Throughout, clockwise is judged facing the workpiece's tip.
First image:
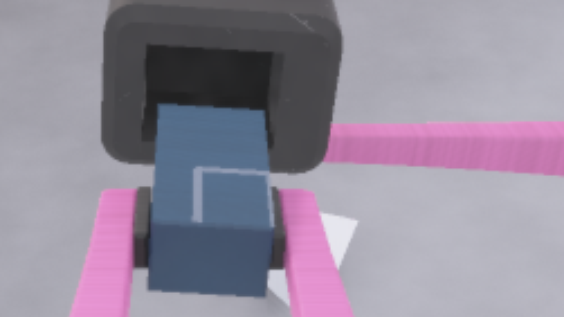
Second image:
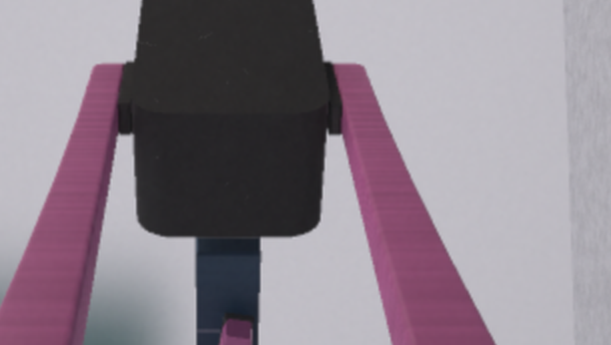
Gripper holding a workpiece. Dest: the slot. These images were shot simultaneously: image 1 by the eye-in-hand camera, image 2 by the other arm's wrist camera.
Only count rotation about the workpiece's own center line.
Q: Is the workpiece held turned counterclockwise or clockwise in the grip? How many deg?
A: counterclockwise, 4°
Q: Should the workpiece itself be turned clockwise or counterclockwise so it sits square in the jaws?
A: clockwise
